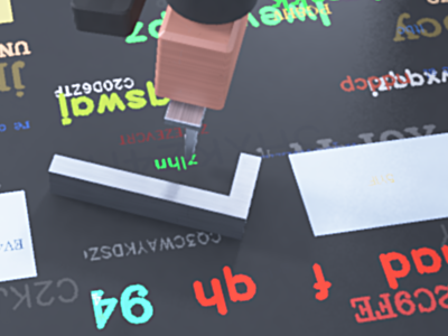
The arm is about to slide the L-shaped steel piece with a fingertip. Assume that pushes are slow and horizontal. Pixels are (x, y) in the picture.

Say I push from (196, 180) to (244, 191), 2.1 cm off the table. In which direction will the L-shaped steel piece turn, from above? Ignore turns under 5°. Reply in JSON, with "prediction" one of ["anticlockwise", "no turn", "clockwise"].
{"prediction": "no turn"}
